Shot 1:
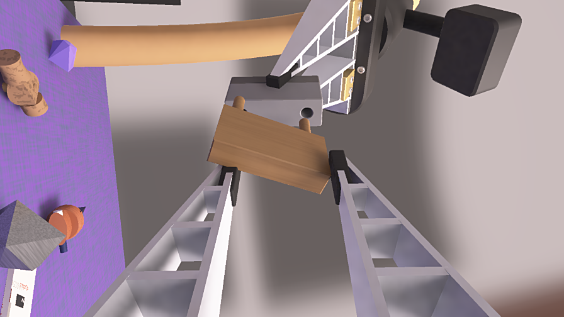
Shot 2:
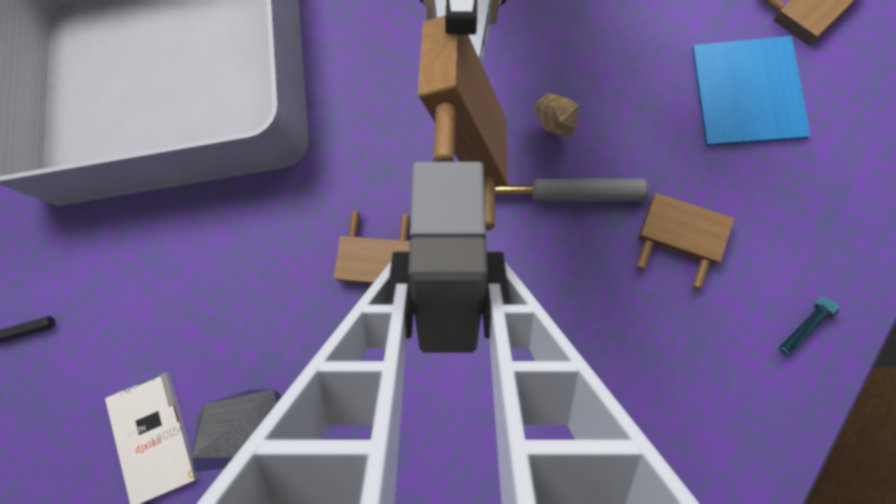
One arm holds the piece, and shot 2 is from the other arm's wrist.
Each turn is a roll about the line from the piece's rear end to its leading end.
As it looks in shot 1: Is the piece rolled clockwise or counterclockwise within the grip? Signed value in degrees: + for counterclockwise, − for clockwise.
-22.0
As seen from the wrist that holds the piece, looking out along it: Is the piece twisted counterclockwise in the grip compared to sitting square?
No
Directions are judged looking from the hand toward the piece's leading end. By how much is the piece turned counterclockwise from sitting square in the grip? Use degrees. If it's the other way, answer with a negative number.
-22.0
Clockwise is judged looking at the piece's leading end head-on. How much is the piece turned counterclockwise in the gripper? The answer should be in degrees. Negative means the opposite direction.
22.0
